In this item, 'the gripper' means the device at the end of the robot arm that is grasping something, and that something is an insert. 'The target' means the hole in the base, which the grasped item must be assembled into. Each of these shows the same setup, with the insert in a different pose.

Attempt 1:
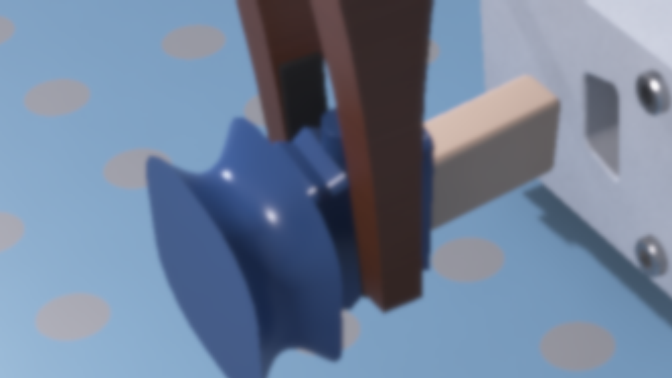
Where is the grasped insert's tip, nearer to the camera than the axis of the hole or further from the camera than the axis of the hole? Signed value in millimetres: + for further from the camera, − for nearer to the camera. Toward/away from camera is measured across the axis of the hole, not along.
-2.5

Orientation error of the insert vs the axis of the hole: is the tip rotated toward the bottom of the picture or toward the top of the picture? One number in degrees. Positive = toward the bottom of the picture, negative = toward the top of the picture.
-4

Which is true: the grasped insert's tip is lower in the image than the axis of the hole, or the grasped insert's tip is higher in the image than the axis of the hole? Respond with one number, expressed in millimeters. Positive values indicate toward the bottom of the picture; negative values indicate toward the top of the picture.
-3.8

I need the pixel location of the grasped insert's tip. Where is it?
[541, 118]

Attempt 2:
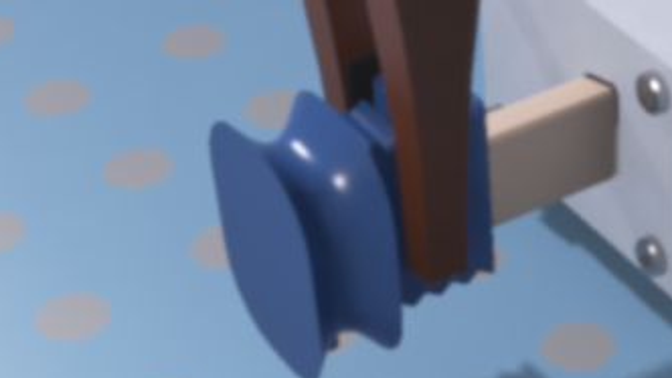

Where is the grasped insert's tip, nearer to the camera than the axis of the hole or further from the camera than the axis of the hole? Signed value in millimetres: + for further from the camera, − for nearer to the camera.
0.0

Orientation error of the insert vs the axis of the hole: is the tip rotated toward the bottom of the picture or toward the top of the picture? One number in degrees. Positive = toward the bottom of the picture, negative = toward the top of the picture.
0

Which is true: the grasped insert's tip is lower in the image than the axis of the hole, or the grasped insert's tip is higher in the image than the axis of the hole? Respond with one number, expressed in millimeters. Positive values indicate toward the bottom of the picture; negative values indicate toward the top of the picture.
0.0

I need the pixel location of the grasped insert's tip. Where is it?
[599, 122]

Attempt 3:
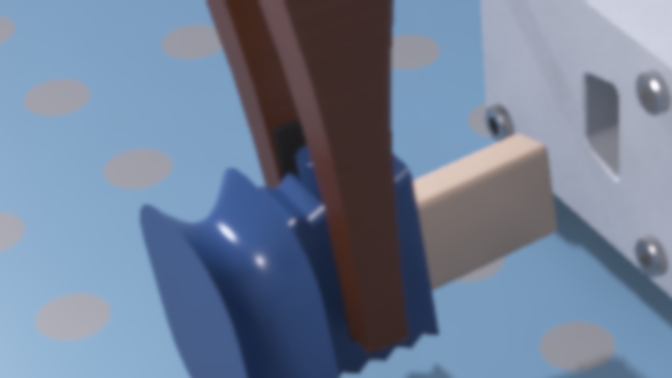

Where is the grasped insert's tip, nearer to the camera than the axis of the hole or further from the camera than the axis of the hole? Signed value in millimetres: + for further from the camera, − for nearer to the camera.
3.1

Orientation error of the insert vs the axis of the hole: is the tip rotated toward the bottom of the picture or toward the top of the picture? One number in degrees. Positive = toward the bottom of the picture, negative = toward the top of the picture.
-3

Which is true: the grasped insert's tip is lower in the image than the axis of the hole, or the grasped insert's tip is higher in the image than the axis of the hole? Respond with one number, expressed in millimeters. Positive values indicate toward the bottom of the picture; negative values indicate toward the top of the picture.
4.2

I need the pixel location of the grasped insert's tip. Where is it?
[537, 177]

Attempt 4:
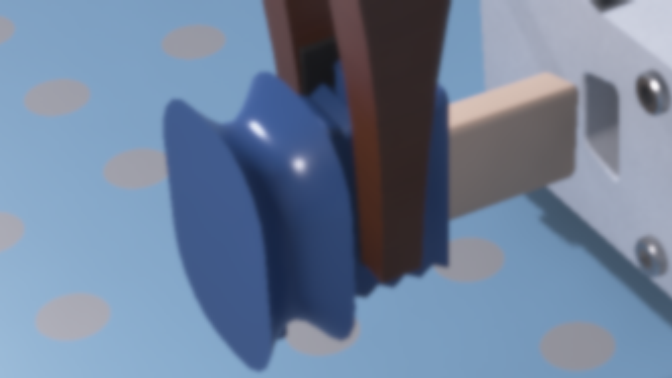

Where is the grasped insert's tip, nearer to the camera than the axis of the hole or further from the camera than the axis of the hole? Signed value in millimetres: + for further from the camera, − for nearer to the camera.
-2.0

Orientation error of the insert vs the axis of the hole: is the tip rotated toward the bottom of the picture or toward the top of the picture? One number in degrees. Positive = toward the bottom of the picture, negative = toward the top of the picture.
2

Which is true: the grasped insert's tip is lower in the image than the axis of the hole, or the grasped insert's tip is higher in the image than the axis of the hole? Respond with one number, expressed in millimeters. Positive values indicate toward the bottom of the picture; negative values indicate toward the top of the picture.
-2.6

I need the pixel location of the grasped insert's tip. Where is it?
[561, 118]

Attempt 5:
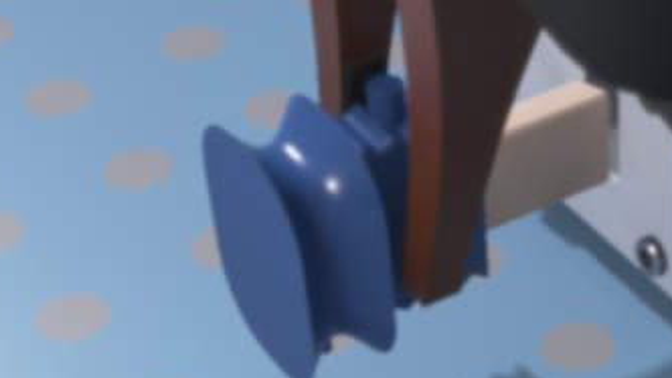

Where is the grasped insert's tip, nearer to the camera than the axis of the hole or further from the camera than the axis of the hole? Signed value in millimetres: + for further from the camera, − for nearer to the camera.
0.0

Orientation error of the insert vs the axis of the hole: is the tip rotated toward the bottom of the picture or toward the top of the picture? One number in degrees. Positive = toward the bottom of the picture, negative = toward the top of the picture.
0

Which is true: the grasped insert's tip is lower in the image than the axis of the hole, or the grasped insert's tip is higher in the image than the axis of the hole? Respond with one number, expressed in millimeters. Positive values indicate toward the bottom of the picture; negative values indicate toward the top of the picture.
0.2

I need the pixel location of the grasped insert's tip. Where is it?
[594, 125]

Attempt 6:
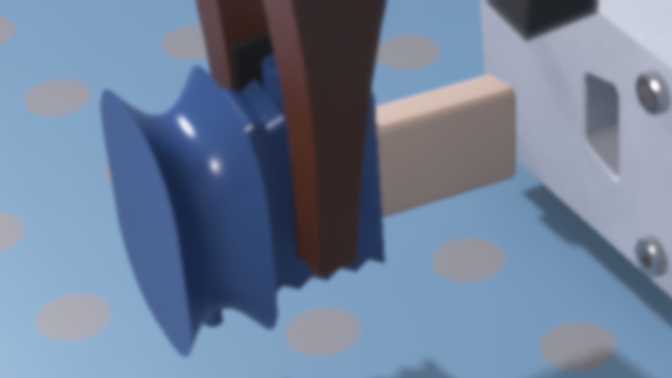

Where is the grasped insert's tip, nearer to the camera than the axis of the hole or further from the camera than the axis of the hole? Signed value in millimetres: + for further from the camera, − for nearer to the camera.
6.5

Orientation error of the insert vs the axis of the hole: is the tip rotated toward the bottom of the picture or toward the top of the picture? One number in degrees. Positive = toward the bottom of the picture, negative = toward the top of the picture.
4

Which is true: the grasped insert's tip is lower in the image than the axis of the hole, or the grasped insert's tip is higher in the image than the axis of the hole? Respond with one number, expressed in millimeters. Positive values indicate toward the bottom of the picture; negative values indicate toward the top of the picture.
-5.5

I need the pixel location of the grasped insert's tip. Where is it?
[503, 121]

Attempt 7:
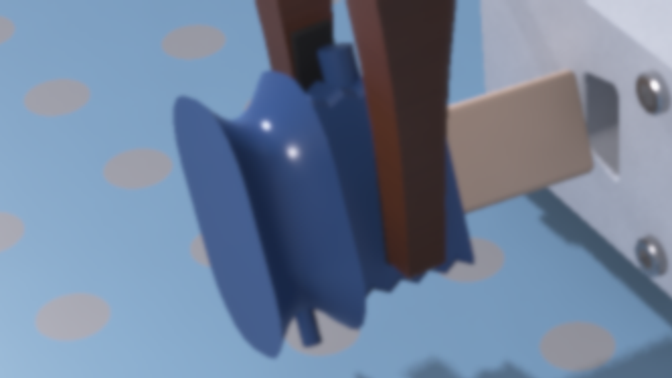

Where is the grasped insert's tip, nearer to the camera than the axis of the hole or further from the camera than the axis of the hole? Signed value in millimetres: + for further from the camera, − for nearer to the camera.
4.4

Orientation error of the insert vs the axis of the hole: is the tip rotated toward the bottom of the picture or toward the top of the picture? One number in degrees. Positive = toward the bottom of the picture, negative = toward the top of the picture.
3

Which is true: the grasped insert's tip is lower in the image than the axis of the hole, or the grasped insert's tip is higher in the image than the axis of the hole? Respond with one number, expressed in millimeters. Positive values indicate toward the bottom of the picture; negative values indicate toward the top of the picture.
-2.1

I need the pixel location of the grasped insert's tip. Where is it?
[572, 118]

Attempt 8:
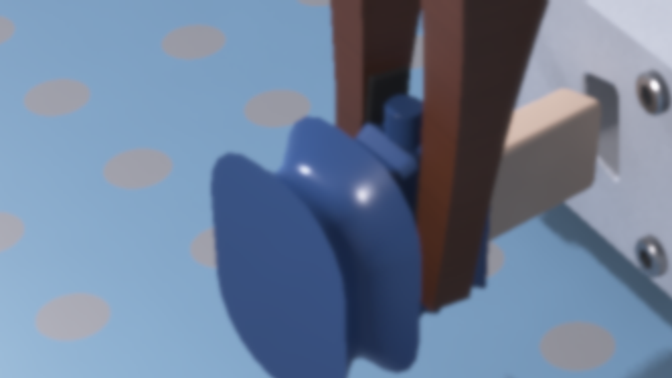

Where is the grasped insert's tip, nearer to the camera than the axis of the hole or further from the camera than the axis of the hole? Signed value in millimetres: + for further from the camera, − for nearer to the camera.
1.7

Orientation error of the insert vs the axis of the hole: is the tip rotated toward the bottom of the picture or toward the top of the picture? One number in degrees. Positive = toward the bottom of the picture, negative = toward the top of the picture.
-4

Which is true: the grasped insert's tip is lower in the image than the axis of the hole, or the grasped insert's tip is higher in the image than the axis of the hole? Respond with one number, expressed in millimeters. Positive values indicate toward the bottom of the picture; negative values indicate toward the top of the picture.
0.2

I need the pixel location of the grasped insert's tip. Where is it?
[579, 132]
